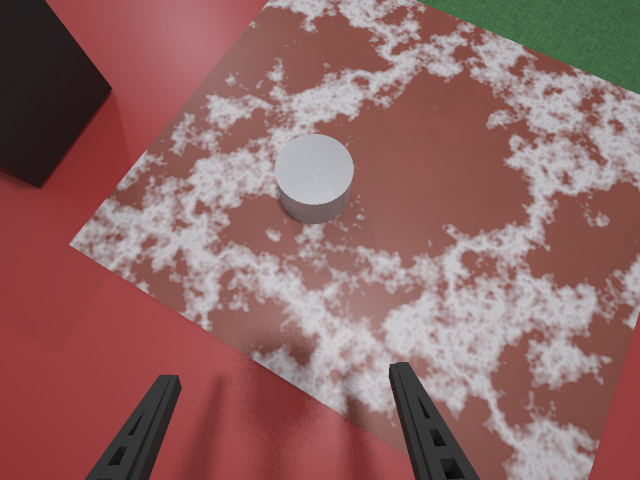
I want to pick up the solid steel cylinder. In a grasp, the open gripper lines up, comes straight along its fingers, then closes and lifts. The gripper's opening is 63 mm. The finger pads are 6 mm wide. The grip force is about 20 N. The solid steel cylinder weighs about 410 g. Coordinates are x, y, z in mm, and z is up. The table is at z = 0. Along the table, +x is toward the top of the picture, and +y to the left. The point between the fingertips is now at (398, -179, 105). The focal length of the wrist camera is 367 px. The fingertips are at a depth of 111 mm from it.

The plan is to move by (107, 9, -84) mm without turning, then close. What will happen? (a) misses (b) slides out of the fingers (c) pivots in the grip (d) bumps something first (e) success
d
